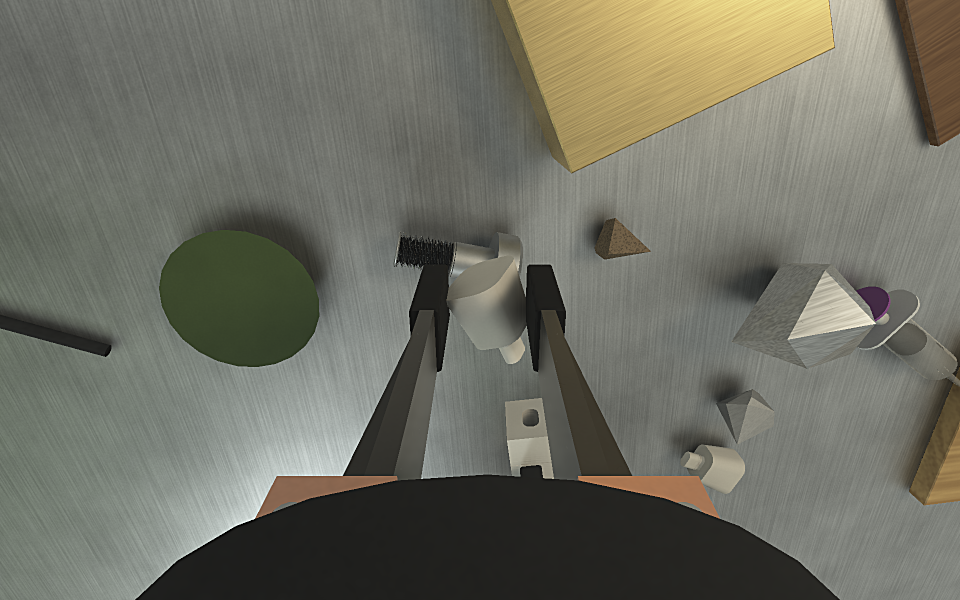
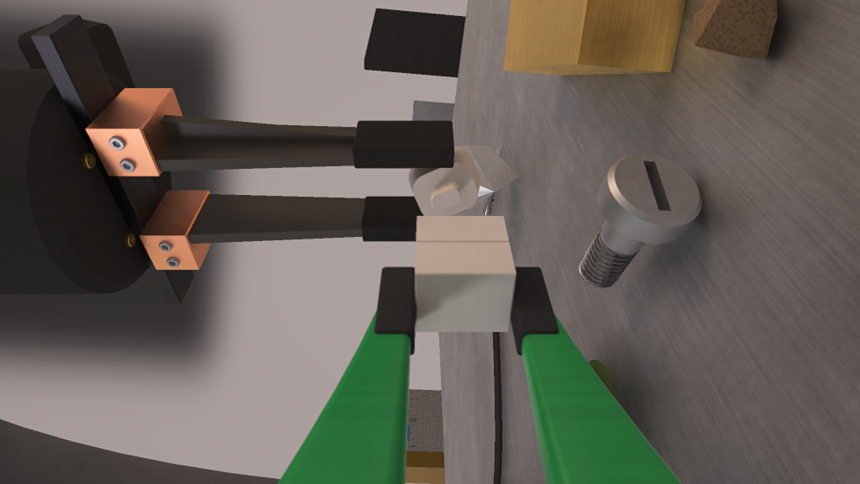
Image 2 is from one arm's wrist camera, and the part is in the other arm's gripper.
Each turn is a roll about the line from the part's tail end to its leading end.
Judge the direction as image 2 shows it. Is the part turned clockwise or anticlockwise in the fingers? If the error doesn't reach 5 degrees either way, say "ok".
anticlockwise
